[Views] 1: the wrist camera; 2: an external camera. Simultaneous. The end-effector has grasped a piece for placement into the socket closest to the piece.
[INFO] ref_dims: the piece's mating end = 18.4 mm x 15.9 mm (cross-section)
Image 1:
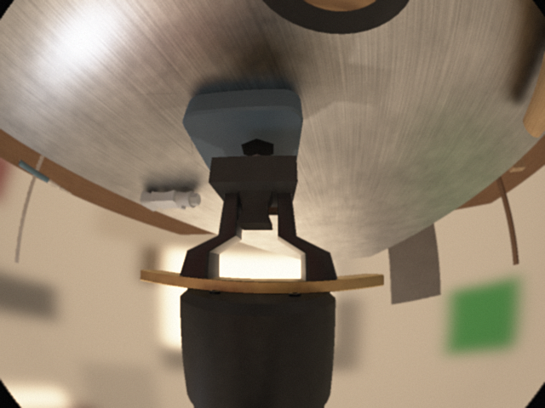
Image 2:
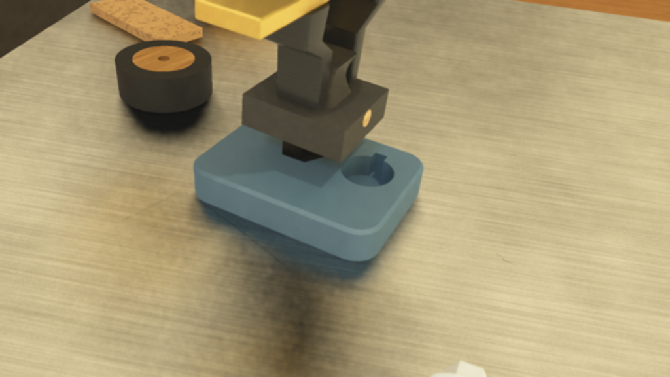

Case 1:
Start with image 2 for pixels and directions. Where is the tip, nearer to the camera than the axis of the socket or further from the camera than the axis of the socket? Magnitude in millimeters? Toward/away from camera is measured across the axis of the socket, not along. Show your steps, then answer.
Image 2: tip at (312, 141), socket at (304, 148)
Image 1: tip at (257, 160), socket at (258, 149)
Let g be the gap along the axis, d the offset away from image 2's camera, and s the offset to the right in image 2
s ≈ 3.4 mm
In image 2 it looks 3.1 mm out along the axis: 0.85 g + 0.53 d = 3.1
In image 1 it looks 0.2 mm across the axis (right is positive): 0.84 d + 0.55 s = 0.2
Solving: g = 4.9 mm, d = -2.0 mm
=> nearer, 2.0 mm

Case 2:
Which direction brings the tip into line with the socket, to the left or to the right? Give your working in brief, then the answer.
Tip at (312, 141), socket at (304, 148)
Gap along the axis ≈ 5.0 mm
Pushed straight in, it lands at (312, 151)
Its miss has a component of 8.1 px to the right
Scale that way ≈ 2.38 px/mm
Offset = 8.1 / 2.38 = 3.4 mm
=> left
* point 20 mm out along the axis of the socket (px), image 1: (256, 179)
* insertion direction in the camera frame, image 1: [0.00, -0.94, 0.35]
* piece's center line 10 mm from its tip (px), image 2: (315, 120)
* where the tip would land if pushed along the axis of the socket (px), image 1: (258, 153)

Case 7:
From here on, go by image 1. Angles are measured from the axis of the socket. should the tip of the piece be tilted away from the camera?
yes

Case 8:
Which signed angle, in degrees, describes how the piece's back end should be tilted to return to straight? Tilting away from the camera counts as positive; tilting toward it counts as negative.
-2°

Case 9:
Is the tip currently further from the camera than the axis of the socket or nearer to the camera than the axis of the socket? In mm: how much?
further, 4.0 mm

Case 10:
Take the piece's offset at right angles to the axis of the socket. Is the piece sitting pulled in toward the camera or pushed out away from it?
Pushed out away from the camera, 4.0 mm.
